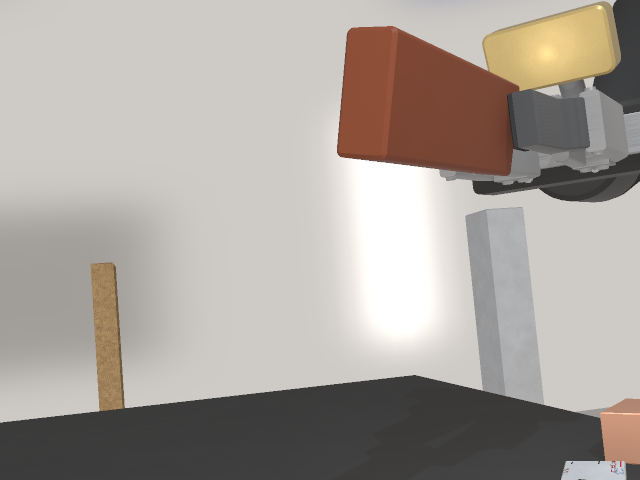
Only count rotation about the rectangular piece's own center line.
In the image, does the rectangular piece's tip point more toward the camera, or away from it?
toward
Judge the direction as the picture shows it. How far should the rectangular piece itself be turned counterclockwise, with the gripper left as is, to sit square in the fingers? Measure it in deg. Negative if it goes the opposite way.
14
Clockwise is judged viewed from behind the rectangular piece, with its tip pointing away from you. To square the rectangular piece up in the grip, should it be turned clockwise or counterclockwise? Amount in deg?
14° clockwise
